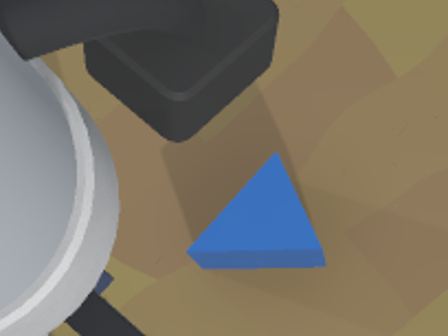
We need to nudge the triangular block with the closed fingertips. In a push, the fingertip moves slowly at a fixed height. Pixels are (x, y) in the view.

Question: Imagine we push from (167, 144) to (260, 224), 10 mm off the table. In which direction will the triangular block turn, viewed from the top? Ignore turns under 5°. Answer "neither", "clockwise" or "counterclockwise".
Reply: neither
